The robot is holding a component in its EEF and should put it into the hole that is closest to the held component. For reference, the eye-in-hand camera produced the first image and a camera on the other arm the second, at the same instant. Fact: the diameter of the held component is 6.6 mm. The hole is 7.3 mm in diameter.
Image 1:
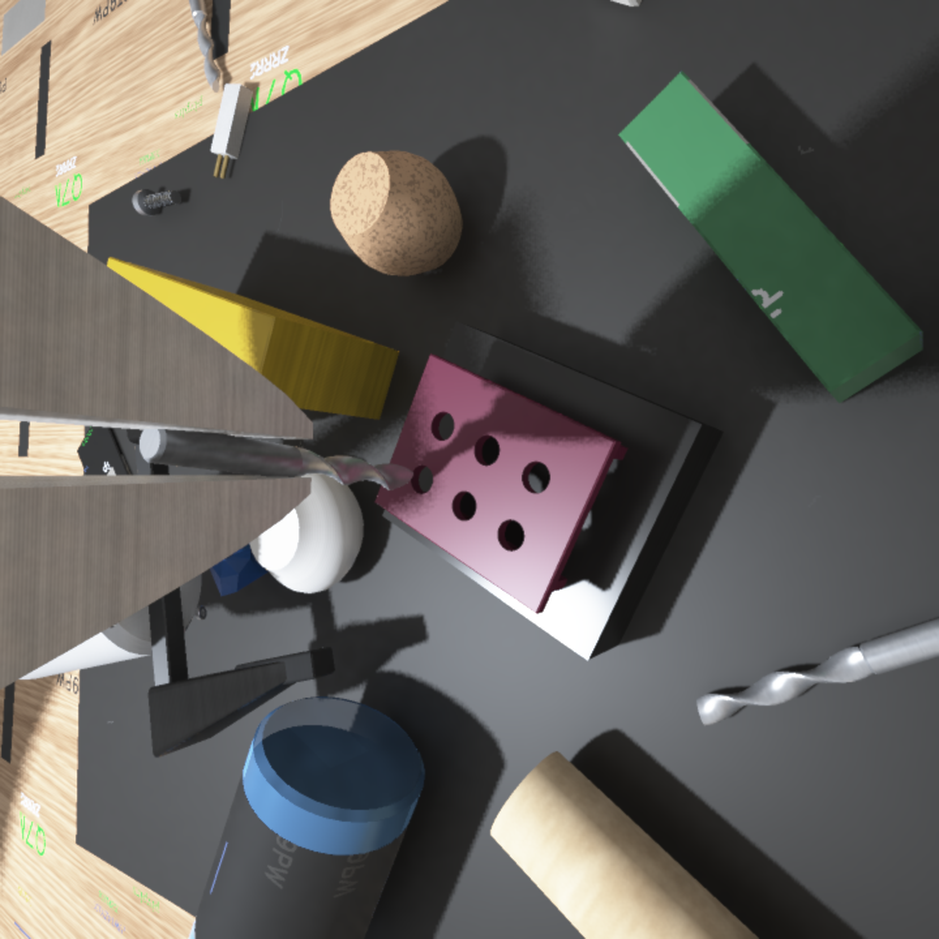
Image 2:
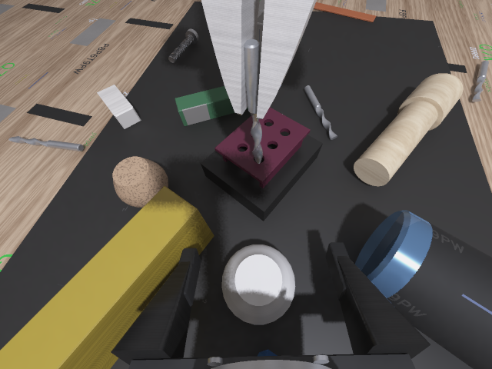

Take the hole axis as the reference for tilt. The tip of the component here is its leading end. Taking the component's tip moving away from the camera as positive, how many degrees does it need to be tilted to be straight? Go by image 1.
-5°

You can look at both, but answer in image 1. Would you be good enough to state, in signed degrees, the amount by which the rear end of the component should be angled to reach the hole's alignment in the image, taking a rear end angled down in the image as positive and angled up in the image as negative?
+4°

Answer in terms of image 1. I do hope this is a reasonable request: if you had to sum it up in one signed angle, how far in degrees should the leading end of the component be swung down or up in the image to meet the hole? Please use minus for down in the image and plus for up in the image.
+4°

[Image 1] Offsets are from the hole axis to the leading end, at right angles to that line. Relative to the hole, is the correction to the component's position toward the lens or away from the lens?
Toward the lens

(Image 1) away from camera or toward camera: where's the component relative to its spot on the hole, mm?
away from camera, 3.5 mm

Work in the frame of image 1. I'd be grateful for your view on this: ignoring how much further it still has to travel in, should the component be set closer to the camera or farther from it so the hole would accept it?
closer
